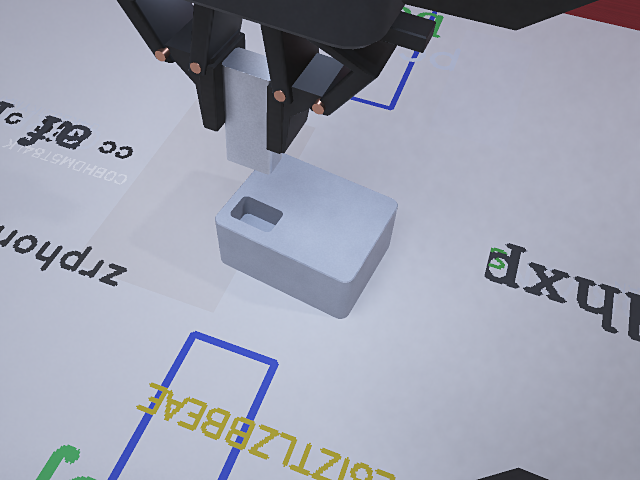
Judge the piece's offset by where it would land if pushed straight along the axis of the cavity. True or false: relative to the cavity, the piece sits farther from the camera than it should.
True

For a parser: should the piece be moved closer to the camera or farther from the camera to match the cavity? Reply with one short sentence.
It should be moved closer to the camera.

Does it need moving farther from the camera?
No.

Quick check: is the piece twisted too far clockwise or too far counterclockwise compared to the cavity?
counterclockwise

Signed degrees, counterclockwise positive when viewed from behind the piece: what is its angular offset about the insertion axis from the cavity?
+5

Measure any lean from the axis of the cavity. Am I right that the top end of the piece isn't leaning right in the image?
No

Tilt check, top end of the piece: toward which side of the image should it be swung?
Left

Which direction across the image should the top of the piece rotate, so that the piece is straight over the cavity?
Left
